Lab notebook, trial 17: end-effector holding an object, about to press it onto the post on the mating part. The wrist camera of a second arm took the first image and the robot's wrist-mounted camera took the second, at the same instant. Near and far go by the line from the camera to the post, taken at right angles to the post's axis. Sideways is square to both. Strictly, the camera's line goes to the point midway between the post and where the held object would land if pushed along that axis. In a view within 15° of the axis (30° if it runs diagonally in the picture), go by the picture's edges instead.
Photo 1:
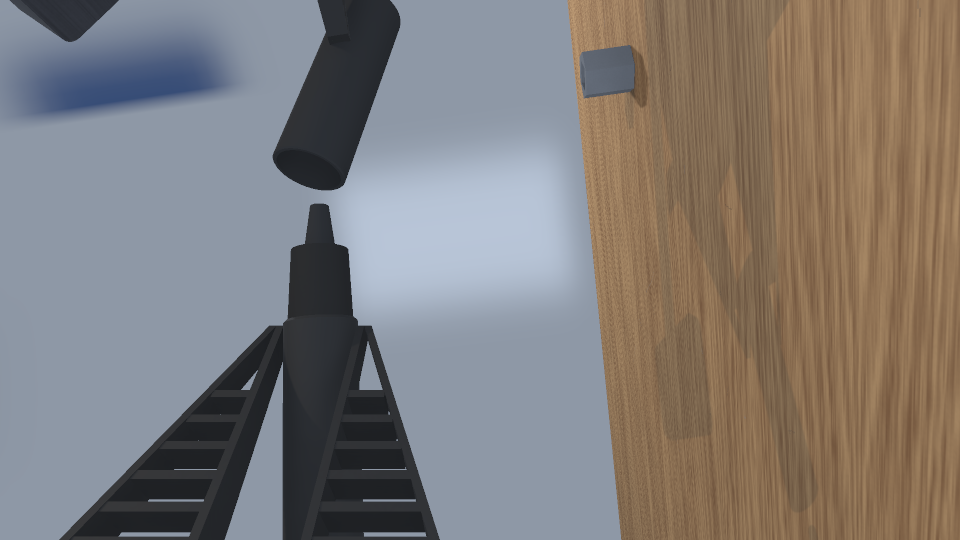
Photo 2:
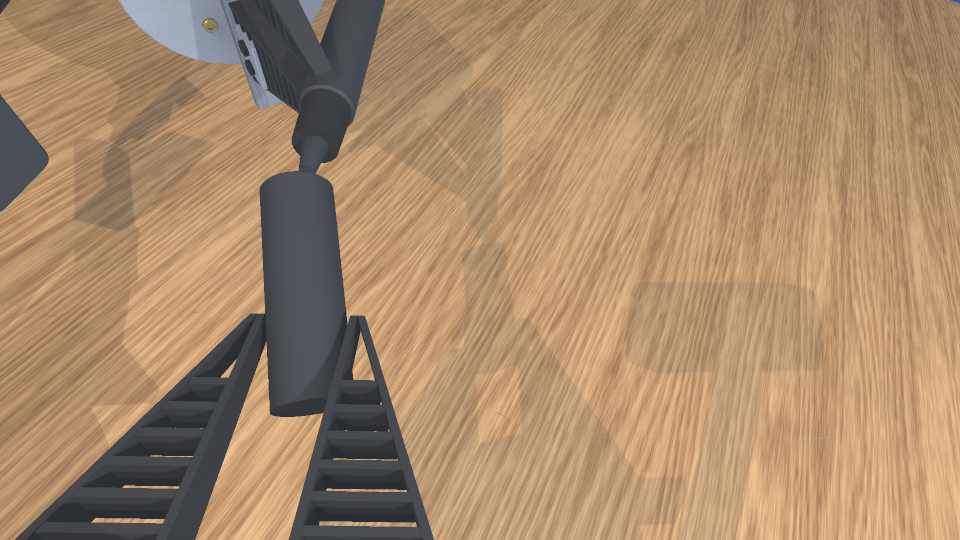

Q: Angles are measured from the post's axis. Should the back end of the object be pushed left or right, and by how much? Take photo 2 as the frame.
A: Left, 18°
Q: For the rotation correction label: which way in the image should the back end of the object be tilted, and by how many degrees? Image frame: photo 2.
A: Left, 18°
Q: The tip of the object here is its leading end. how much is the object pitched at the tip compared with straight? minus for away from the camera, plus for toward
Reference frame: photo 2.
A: +9°
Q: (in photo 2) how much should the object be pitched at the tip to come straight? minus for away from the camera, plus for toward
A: -9°
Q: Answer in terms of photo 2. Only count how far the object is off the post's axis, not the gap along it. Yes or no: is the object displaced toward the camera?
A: Yes
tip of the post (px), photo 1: [319, 206]
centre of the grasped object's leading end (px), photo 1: [309, 170]
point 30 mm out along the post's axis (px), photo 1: [317, 83]
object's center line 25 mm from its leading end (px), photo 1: [341, 86]
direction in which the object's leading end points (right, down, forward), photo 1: [-0.17, 0.88, -0.43]
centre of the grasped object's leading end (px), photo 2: [297, 190]
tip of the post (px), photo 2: [306, 171]
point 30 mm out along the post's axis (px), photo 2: [276, 268]
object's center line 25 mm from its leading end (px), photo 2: [304, 289]
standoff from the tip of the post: 8.6 mm
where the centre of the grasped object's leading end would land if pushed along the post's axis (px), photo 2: [305, 165]
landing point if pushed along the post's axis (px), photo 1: [309, 207]
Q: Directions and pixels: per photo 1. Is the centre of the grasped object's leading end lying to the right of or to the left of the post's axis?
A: left
